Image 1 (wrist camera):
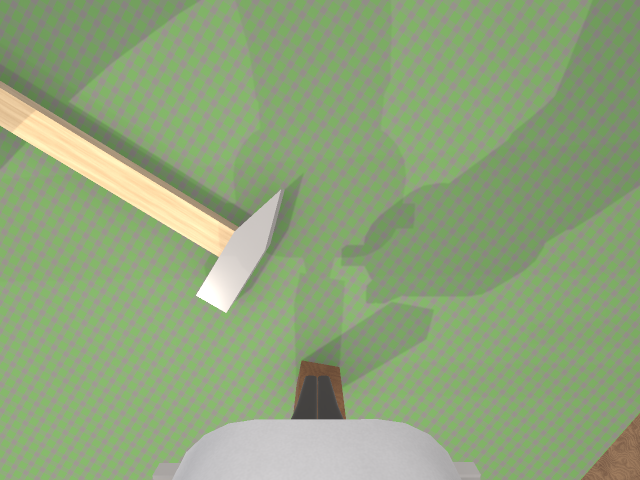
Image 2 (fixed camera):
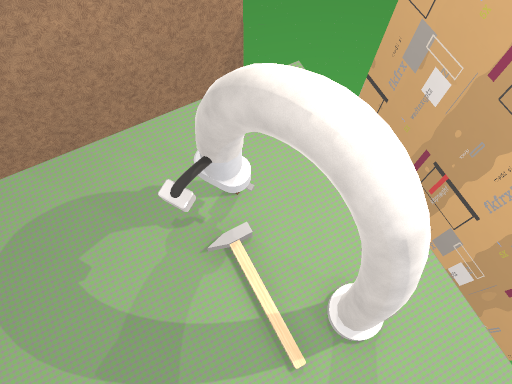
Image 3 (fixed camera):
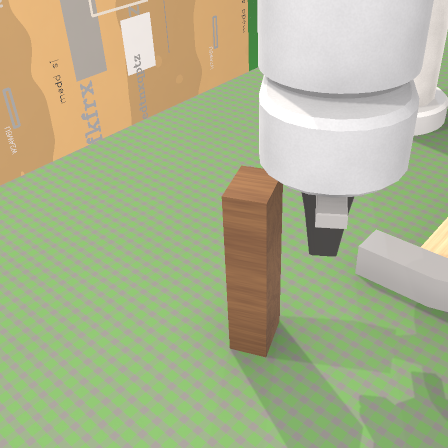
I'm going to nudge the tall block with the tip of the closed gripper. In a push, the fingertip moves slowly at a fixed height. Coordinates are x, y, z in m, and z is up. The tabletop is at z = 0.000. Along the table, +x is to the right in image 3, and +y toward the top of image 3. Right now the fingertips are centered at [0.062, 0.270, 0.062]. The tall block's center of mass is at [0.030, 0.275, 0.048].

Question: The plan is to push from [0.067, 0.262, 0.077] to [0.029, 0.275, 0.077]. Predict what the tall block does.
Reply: It starts to tip over.
